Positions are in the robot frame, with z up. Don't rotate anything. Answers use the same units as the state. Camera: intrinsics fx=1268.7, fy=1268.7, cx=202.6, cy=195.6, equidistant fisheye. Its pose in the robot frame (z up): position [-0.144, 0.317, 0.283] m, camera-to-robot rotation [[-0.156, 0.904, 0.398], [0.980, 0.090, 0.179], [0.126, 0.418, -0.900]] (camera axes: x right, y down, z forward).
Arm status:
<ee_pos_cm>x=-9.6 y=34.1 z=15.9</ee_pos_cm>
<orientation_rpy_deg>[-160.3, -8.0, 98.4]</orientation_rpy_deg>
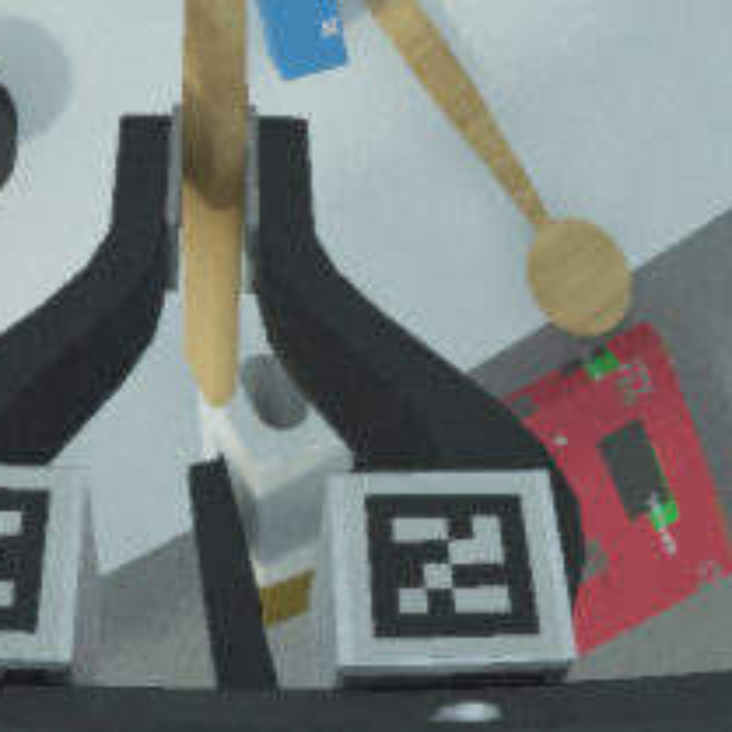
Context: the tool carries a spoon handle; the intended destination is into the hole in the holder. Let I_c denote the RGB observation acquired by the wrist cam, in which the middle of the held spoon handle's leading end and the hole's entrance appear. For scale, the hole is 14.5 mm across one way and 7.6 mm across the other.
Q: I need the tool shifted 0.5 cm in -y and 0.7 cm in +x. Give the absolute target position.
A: x=-8.9 y=33.6 z=15.9
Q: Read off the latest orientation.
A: [-160.3, -8.0, 98.4]
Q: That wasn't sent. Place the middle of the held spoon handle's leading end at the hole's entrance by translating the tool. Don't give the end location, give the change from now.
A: x=0.9 y=1.3 z=-1.4
